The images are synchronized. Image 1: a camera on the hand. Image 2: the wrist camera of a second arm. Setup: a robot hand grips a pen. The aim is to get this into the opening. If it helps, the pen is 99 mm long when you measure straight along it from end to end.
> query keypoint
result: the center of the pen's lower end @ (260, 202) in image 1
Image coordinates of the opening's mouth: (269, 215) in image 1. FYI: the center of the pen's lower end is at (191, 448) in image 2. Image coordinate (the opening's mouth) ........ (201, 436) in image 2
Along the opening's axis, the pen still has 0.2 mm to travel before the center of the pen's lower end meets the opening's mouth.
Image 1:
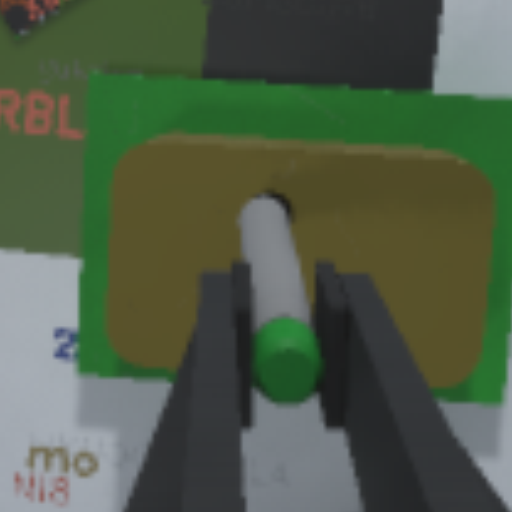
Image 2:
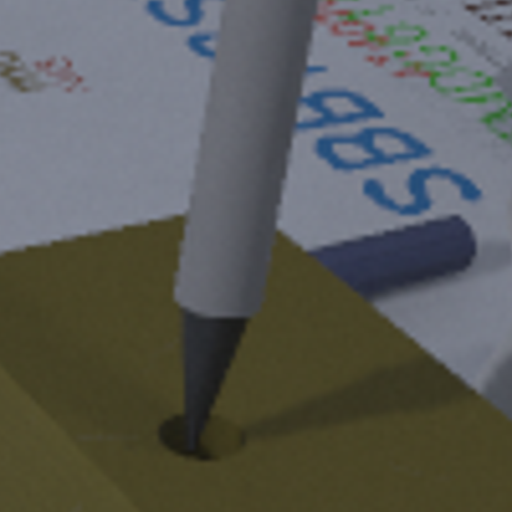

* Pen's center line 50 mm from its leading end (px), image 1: (271, 269)
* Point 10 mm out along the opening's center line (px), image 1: (268, 220)
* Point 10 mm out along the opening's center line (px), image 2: (212, 349)
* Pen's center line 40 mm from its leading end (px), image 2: (261, 55)
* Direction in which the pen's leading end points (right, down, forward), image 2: [-0.09, 0.83, 0.55]
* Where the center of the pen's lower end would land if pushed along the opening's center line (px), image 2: (190, 450)
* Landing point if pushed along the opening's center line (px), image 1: (260, 201)
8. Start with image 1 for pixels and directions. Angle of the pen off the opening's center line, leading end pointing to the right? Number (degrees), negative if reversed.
-3.7
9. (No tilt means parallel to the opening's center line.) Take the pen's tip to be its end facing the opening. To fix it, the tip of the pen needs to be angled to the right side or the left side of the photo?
It needs to be angled to the right side.
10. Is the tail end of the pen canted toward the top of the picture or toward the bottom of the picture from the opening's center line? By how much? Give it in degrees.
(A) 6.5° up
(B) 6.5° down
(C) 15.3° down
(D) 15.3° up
B
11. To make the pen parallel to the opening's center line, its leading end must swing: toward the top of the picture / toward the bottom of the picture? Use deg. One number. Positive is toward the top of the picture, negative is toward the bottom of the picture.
-6.5
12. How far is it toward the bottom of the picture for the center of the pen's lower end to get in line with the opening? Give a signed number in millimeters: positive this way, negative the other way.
3
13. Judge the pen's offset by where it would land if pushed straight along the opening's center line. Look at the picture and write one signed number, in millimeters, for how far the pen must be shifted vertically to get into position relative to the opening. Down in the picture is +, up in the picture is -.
+3 mm
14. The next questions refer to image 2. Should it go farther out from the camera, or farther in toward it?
Farther out from the camera, 3 mm.
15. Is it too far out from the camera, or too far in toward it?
Too far in toward the camera, 3 mm.
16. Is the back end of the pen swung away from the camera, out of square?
Yes
